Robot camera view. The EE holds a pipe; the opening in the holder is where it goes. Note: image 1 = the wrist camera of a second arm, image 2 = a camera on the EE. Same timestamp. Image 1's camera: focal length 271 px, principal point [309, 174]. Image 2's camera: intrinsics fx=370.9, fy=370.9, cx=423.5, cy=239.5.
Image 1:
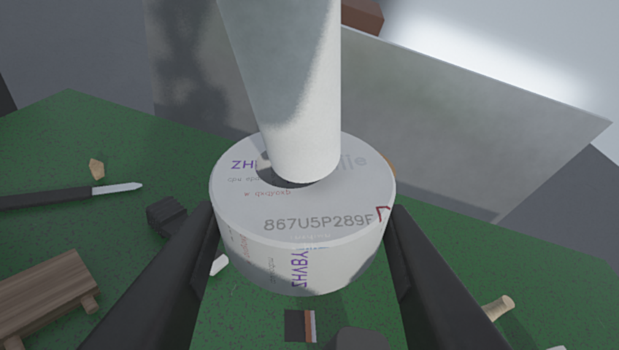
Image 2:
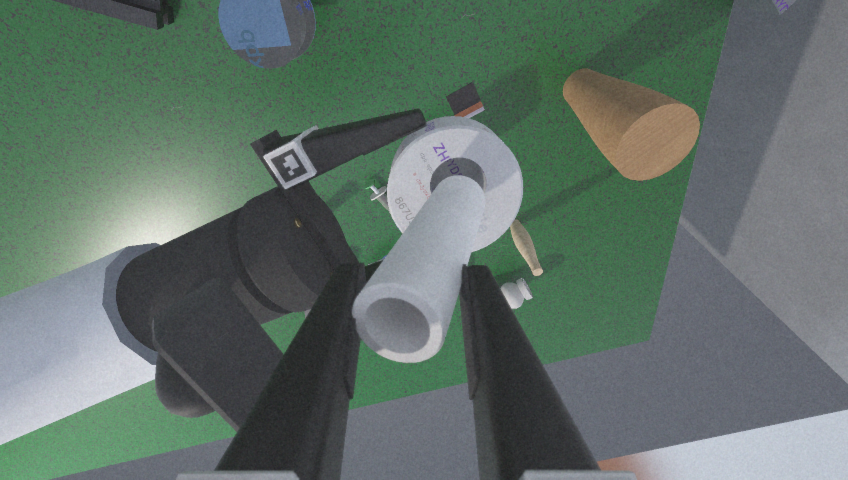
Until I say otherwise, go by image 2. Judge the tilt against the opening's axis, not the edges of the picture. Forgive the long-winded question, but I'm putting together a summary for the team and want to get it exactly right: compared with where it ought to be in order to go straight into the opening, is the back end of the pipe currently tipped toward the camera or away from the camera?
Toward
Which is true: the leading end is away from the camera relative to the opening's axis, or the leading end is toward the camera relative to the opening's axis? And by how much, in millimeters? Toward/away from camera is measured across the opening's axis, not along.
Away, 5 mm
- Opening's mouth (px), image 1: [291, 163]
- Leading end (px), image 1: [304, 153]
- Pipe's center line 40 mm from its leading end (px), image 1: [285, 31]
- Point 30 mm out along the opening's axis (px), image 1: [290, 79]
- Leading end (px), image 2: [458, 201]
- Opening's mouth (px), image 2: [458, 185]
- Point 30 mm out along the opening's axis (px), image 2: [466, 210]
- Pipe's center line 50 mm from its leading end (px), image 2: [433, 252]
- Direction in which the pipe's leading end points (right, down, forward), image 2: [0.25, -0.43, 0.87]
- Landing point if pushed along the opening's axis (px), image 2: [457, 196]
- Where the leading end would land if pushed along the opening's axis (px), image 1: [304, 168]
